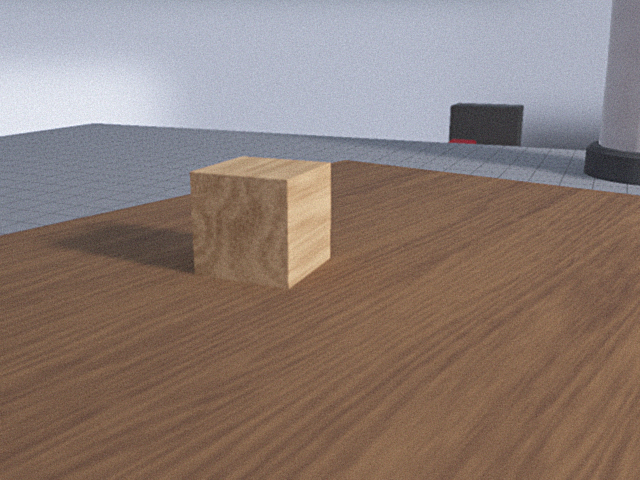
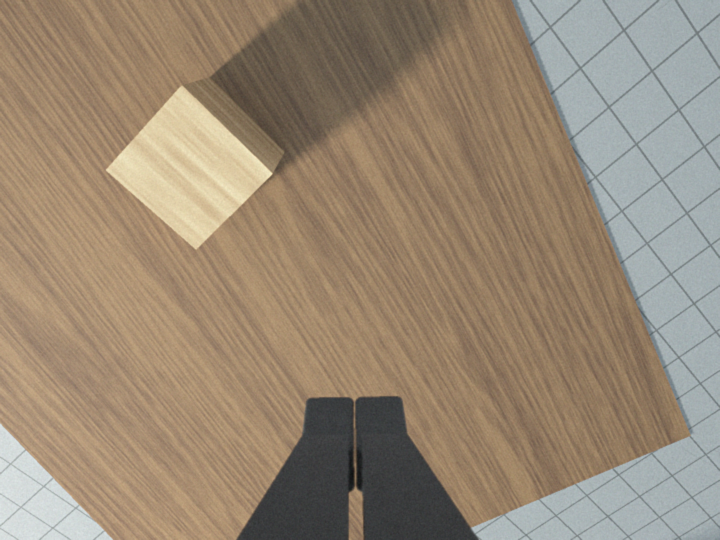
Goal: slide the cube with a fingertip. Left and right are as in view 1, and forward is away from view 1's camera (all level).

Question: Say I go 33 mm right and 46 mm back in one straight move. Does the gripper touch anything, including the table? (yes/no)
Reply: no
